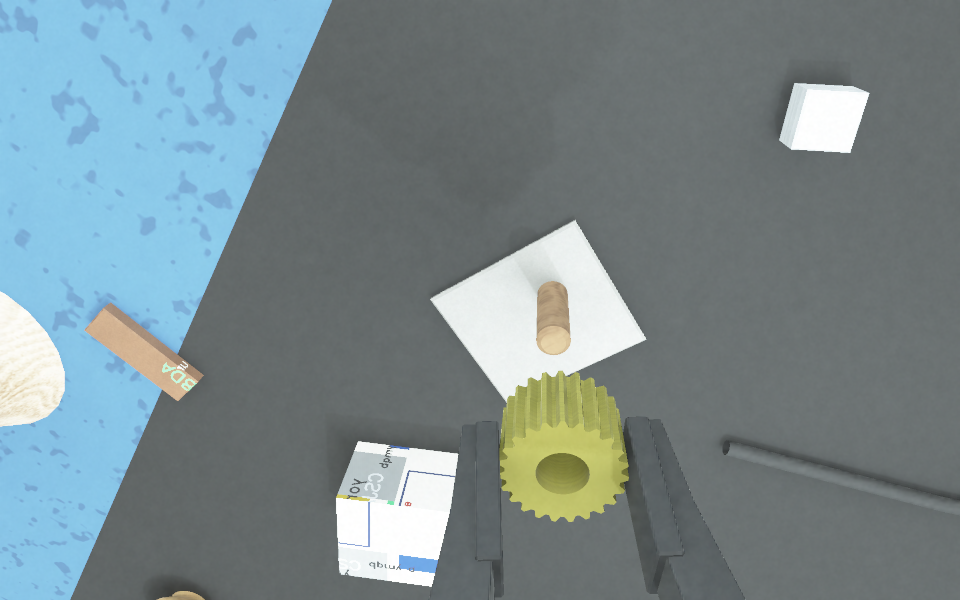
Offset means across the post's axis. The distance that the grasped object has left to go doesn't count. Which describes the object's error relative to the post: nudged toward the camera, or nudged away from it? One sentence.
It's nudged toward the camera.
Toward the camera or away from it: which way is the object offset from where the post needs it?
Toward
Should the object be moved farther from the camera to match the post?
Yes
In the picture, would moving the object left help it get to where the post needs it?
Yes
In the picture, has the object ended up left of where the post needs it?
No
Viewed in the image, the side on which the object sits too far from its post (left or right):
Right
